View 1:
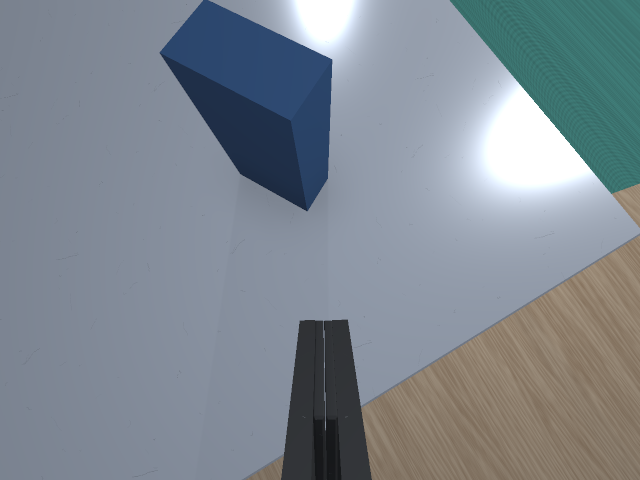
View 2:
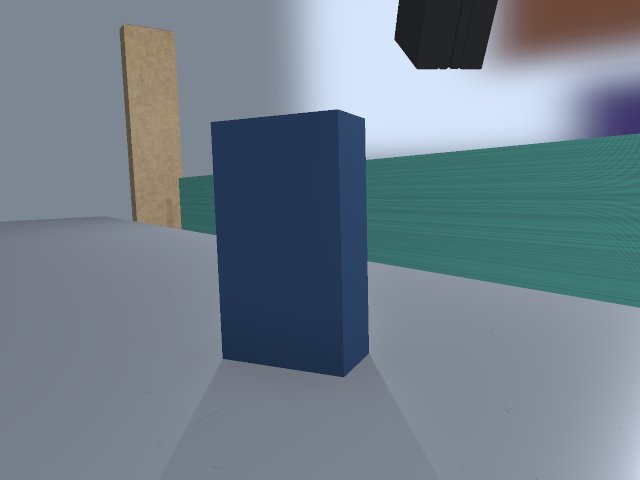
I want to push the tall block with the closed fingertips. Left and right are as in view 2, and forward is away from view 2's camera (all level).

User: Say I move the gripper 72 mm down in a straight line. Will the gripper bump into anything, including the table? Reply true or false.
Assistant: false
